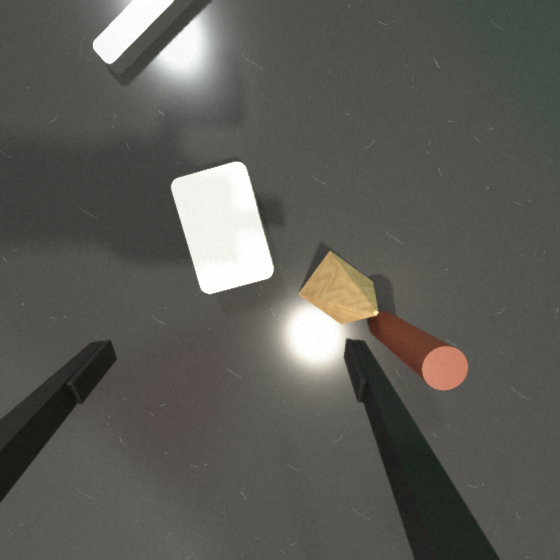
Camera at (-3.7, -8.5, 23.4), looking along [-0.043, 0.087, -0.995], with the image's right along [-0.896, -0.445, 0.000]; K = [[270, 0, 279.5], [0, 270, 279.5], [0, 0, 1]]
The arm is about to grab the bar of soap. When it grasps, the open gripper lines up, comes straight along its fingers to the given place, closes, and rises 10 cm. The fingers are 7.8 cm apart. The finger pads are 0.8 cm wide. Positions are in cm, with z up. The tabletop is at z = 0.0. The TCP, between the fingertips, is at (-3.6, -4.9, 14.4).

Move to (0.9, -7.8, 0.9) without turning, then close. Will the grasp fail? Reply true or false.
false

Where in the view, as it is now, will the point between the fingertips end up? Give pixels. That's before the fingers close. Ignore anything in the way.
(226, 236)

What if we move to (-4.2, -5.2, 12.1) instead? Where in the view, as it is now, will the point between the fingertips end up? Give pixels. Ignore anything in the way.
(254, 328)

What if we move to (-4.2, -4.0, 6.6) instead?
(255, 321)
